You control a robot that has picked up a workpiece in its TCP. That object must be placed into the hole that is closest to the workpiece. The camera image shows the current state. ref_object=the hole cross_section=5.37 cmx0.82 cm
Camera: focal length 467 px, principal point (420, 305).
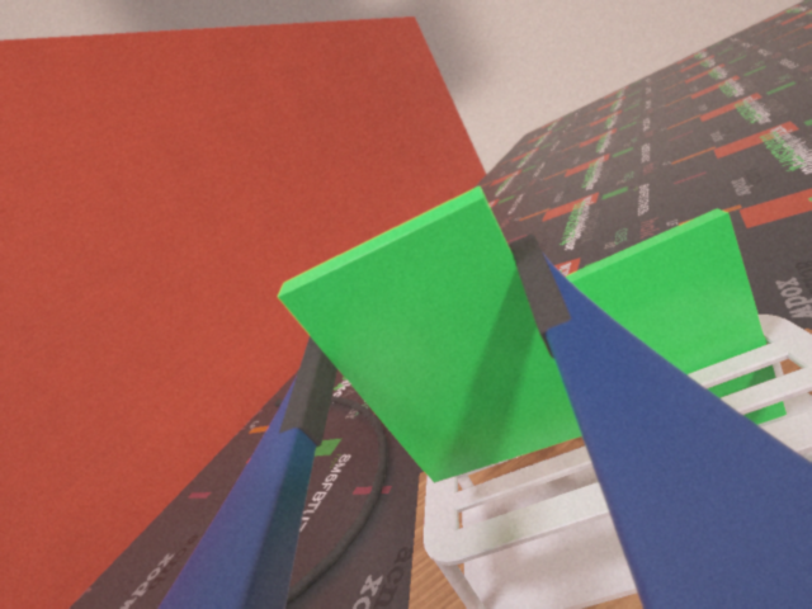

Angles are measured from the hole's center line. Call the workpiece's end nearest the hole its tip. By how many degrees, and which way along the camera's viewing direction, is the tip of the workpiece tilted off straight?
12° away from the camera

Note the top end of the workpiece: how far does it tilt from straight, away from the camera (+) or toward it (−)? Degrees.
-12°

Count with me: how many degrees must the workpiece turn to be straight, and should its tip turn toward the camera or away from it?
12 degrees, toward the camera.

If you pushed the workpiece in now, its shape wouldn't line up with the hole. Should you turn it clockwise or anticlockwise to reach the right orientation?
Turn it anticlockwise.

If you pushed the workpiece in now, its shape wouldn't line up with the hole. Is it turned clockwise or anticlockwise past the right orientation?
It's turned clockwise past it.

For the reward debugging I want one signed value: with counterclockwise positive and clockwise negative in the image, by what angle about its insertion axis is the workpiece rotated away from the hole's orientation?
-3°

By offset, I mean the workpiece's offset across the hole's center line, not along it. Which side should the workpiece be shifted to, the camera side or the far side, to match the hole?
The camera side, 1 mm.

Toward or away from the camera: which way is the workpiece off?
Away from the camera

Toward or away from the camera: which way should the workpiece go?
Toward the camera
